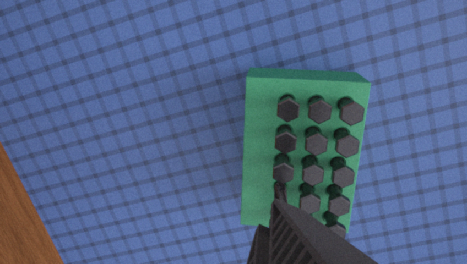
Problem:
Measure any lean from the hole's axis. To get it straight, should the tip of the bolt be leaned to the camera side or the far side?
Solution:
Lean it 5° to the camera side.

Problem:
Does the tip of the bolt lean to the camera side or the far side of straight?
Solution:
It leans to the far side, by 5°.

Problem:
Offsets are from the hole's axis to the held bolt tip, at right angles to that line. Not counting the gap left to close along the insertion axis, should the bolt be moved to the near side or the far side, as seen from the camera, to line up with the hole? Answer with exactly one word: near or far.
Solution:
far
